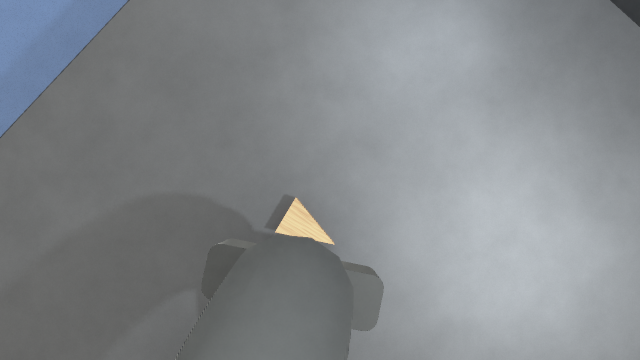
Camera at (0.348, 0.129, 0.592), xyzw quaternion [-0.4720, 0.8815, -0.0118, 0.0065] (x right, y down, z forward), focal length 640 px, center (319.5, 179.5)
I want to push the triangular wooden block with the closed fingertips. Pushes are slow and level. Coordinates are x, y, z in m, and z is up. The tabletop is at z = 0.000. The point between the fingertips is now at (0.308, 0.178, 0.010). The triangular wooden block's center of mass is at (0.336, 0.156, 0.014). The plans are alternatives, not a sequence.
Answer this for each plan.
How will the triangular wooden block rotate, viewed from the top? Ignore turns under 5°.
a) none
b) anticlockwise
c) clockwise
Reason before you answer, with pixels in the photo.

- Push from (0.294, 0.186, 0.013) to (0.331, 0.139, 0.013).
Center of mass: (302, 224)
Path: (300, 281) to (321, 218)
Looking along the push, its line passes 0.015 m right of the center of mass.
Pushing on the right turns it counterclockwise.
Answer: b

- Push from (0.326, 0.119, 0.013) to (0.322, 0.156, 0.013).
Center of mass: (302, 224)
Path: (343, 210) to (311, 237)
Looking along the push, its line passes 0.014 m left of the center of mass.
Pushing on the left turns it clockwise.
Answer: c

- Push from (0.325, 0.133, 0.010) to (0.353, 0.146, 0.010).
Center of mass: (302, 224)
Path: (330, 220) to (301, 202)
Looking along the push, its line passes 0.016 m right of the center of mass.
Pushing on the right turns it counterclockwise.
Answer: b
